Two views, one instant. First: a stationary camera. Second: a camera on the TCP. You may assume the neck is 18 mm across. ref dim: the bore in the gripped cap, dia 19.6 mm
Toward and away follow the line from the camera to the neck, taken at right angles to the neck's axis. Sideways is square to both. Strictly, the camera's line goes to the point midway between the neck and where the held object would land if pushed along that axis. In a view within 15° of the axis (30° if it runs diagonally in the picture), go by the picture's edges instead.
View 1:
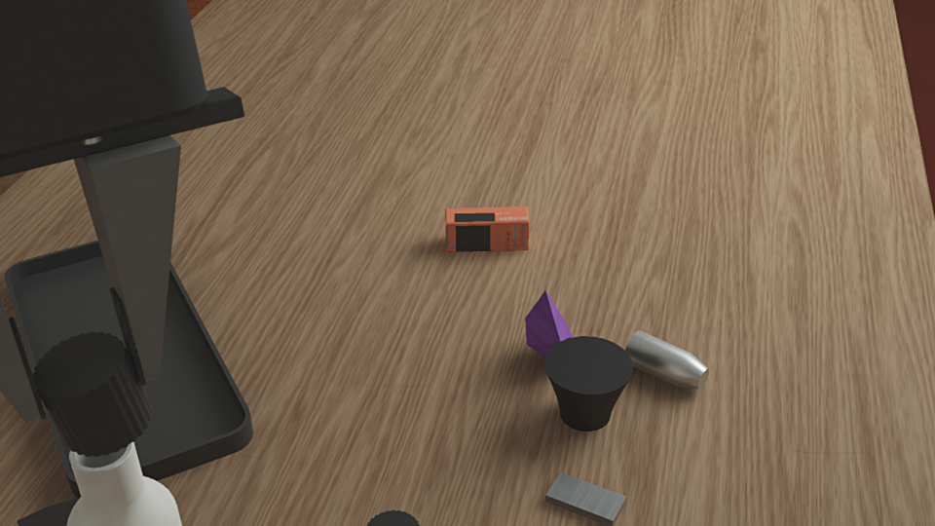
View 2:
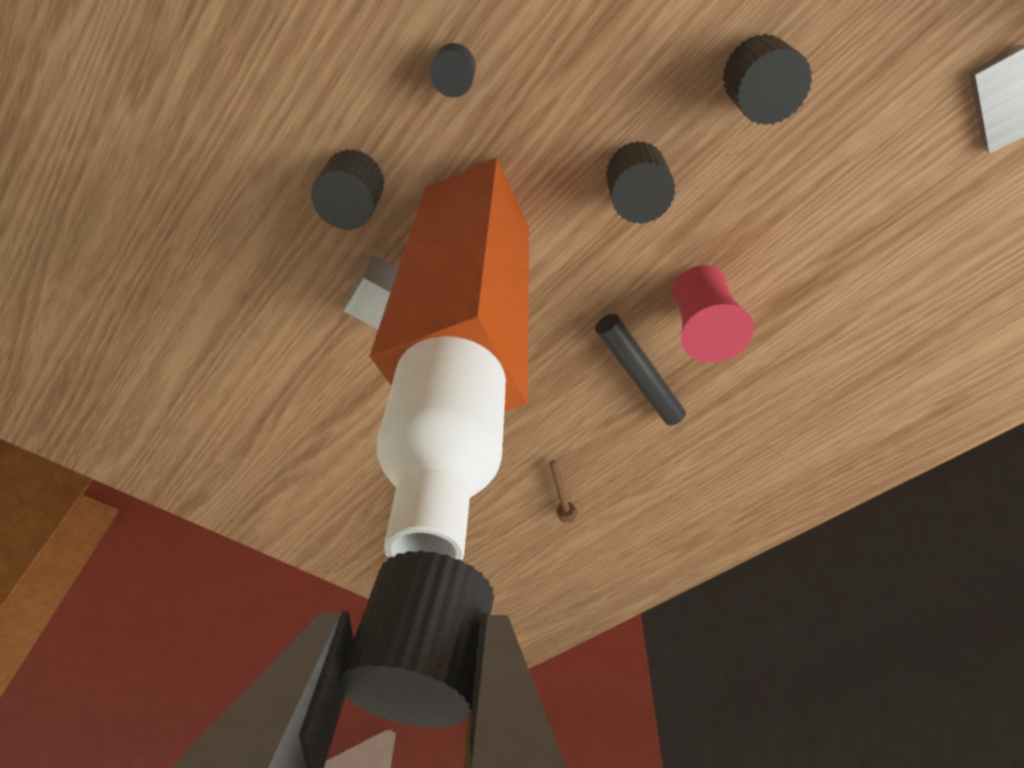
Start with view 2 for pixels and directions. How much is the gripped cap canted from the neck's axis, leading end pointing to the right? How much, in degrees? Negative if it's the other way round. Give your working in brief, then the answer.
Leading end at (436, 585)
20 mm back along its center line: (410, 678)
If it were straight, that would be at (423, 679)
The difference has a component of 13.9 px to the left
At about 5.27 px/mm, that's 13.9 / 5.27 = 2.6 mm
Its rear end leans asin(2.6 / 20) = 7° that way, so its leading end points to the right
So: 7
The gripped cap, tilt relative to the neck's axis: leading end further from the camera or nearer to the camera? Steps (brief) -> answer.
Leading end at (436, 585)
20 mm back along its center line: (410, 678)
If it were straight, that would be at (423, 679)
The difference has a component of 1.2 px further from the camera
At about 2.35 px/mm, that's 1.2 / 2.35 = 0.5 mm
Its rear end leans asin(0.5 / 20) = 1° that way, so its leading end points nearer to the camera
So: nearer
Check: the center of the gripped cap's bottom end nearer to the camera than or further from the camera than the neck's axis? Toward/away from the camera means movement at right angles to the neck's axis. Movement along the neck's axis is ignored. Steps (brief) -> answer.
View 2: leading end at (436, 585), neck at (423, 552)
View 1: leading end at (108, 422), neck at (101, 449)
Let g be the gap along the axis, d the offset away from view 2's camera, and s the offset to the right in view 2
s ≈ 3.8 mm
In view 2 it looks 6.5 mm out along the axis: 0.83 g + 0.56 d - 0.01 s = 6.5
In view 1 it looks 6.6 mm out along the axis: 0.74 g - 0.67 d - 0.09 s = 6.6
Solving: g = 8.5 mm, d = -1.0 mm
So: nearer
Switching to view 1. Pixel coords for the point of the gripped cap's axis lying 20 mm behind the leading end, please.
(84, 373)
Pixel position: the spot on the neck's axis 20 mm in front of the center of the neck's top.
(86, 398)
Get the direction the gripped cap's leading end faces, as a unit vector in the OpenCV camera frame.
[0.12, 0.76, 0.64]
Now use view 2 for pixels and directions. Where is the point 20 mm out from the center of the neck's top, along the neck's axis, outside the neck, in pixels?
(410, 636)
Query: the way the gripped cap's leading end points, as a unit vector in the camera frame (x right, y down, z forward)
[0.15, -0.65, 0.75]
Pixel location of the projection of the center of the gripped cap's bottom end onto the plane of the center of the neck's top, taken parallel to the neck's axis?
(440, 552)
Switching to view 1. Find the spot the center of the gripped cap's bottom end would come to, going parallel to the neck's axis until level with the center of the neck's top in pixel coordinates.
(114, 443)
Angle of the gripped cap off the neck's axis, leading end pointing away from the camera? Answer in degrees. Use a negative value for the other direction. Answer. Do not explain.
1
